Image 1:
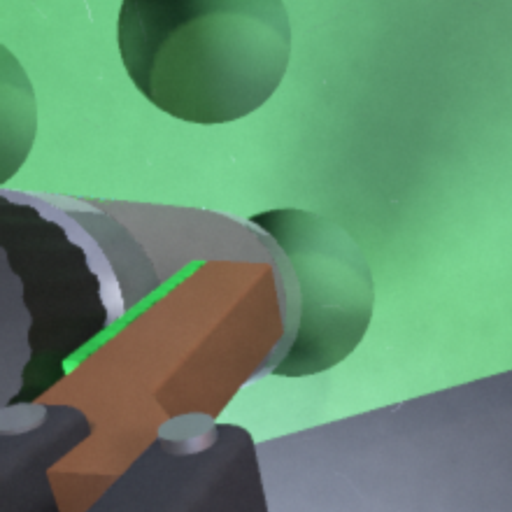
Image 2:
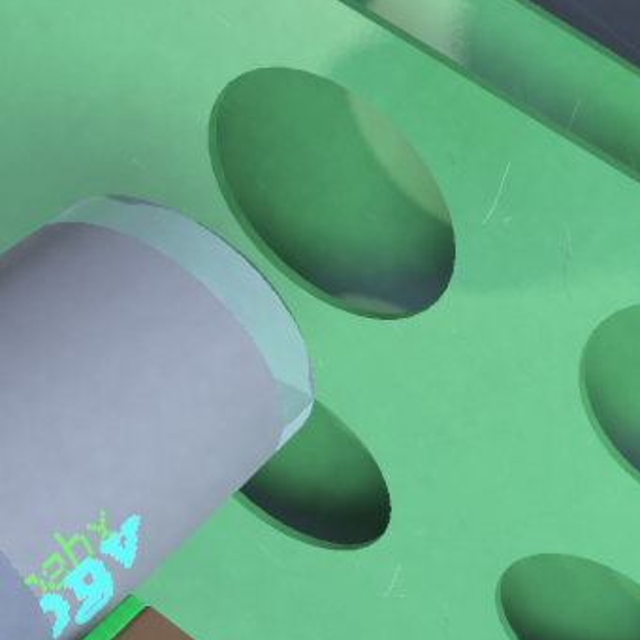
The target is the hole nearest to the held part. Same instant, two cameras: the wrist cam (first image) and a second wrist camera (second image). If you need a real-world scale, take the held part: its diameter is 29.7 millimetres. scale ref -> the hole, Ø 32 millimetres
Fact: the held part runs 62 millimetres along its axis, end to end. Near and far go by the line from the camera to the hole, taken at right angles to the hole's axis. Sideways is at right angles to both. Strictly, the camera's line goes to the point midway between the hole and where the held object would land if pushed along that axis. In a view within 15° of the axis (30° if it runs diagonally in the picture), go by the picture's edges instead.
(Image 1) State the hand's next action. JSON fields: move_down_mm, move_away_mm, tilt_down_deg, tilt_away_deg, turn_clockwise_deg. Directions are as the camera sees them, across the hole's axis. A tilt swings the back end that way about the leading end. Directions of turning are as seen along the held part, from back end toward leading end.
{"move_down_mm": -0.4, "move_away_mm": -0.6, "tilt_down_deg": 0, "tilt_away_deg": 0, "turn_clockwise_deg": 0}
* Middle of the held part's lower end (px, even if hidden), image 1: (216, 301)
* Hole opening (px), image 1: (289, 293)
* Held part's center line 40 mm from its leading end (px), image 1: (45, 314)
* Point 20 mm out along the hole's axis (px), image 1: (236, 297)
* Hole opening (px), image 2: (331, 201)
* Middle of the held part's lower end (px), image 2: (197, 316)
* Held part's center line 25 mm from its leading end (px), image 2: (25, 458)
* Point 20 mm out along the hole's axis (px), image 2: (224, 287)
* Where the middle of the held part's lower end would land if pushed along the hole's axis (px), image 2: (337, 202)
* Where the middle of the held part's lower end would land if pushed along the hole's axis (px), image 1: (286, 295)
